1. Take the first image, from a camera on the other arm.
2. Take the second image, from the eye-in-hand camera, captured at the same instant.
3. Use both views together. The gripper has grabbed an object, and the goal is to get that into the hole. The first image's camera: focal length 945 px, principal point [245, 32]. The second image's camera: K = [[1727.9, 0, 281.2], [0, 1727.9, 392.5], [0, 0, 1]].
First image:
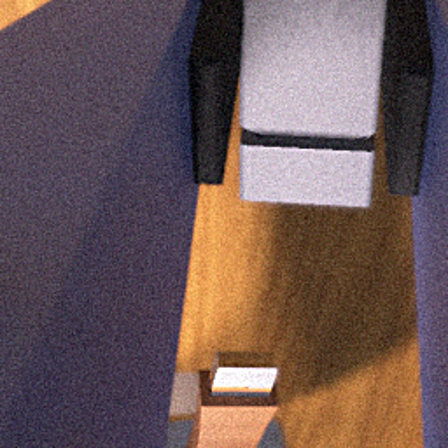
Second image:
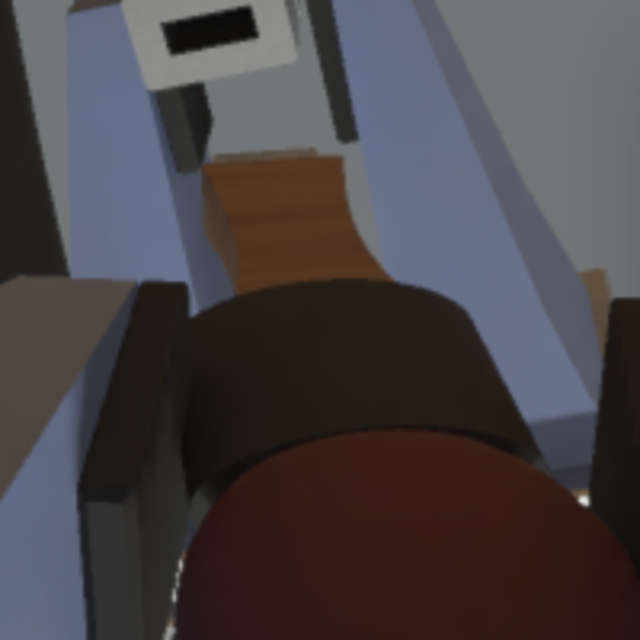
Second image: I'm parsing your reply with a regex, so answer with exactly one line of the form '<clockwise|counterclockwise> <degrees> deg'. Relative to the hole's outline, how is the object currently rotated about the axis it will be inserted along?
clockwise 12 deg

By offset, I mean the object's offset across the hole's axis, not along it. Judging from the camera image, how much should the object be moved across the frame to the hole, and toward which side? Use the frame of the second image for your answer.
5.0 mm toward the left

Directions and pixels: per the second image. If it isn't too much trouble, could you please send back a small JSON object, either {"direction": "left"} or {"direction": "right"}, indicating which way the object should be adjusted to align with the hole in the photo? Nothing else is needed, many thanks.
{"direction": "left"}

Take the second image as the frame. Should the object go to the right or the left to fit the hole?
It should go to the left.

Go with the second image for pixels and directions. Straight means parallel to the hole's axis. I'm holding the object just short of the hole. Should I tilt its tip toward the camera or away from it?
Toward the camera.

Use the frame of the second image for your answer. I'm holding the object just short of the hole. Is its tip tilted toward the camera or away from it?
Away from the camera.

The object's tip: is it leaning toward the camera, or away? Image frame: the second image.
away

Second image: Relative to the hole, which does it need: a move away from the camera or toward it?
away

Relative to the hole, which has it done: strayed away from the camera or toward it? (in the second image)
toward

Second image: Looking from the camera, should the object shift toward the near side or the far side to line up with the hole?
Far side

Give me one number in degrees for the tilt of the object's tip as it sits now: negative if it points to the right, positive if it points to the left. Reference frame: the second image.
+8°

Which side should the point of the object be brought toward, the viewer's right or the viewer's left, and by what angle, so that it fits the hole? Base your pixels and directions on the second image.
The viewer's right, 8°
